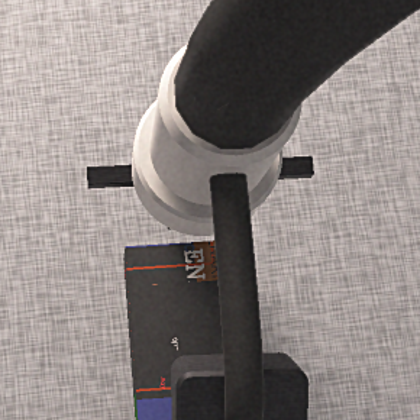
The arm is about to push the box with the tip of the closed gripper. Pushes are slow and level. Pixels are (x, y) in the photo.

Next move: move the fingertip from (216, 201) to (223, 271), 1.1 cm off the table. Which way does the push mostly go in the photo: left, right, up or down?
down

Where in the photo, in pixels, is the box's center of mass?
(188, 333)

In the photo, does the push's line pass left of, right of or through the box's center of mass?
Right of it

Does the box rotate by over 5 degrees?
Yes.
